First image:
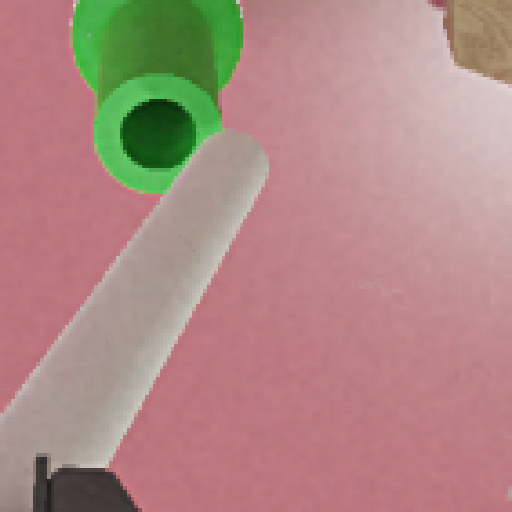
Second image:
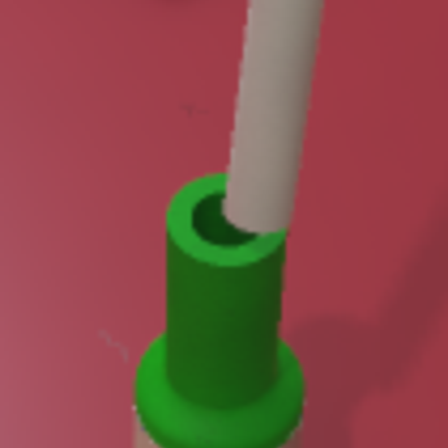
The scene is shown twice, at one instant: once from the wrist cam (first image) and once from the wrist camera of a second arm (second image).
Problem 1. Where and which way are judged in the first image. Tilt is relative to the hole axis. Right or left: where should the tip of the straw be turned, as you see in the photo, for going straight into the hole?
left
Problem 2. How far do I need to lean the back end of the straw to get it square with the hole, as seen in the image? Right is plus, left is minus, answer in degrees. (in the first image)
10.0°
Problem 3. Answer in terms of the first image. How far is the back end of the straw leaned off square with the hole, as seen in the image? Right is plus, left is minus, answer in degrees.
-10.0°
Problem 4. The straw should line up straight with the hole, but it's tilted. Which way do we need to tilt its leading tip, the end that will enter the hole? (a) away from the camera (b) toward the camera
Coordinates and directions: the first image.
b
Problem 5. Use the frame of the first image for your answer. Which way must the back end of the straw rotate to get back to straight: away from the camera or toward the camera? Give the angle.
Away from the camera, 9.6°
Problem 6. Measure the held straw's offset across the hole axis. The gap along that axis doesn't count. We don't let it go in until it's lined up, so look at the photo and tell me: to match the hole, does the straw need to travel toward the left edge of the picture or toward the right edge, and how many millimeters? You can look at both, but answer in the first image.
Toward the left edge, 8 mm
